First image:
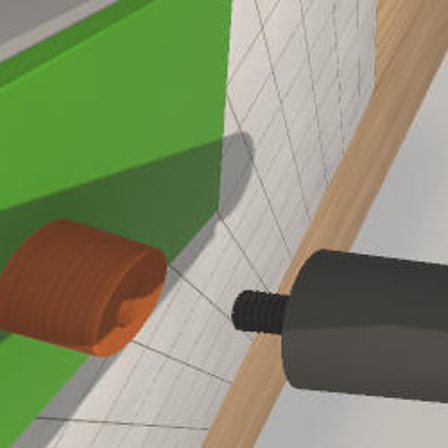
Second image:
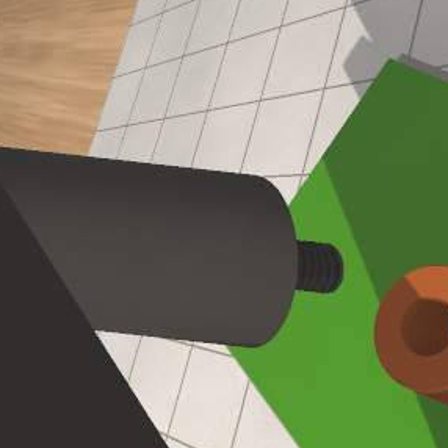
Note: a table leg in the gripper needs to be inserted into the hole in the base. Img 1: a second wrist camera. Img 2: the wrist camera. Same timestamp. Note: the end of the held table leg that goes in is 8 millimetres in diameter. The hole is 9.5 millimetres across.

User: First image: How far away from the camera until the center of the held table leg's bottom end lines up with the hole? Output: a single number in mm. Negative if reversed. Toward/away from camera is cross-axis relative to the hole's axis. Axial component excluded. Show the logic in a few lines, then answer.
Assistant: The first image: leading end at (242, 310), hole at (134, 302)
The second image: leading end at (329, 268), hole at (427, 325)
Let g be the gap along the axis, d the offset away from the first image's camera, and s the offset downward in the first image
s ≈ -4.3 mm
In the first image it looks 15.7 mm out along the axis: 0.94 g + 0.33 d + 0.01 s = 15.7
In the second image it looks -2.0 mm across the axis (down is positive): -0.94 d - 0.34 s = -2.0
Solving: g = 15.5 mm, d = 3.7 mm
So: -3.7
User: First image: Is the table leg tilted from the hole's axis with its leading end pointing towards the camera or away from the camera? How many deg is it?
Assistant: 14 deg away
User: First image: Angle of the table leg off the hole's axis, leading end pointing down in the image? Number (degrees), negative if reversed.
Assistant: 11
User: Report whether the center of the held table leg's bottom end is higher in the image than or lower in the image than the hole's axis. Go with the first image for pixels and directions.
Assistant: Higher
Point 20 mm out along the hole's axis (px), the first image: (253, 338)
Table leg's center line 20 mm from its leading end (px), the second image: (207, 254)
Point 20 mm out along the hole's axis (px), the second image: (323, 279)
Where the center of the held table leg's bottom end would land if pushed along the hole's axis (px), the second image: (405, 302)
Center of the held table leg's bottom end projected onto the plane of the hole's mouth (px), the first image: (153, 282)
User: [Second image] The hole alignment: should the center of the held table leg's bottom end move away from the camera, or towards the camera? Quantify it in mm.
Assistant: 5.3 mm towards
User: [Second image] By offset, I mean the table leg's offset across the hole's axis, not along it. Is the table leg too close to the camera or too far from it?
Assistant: Too far
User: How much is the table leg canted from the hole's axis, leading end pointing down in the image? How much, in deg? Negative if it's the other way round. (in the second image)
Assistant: -17
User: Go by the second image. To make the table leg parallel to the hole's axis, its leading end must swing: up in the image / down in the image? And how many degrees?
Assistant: 17 deg down
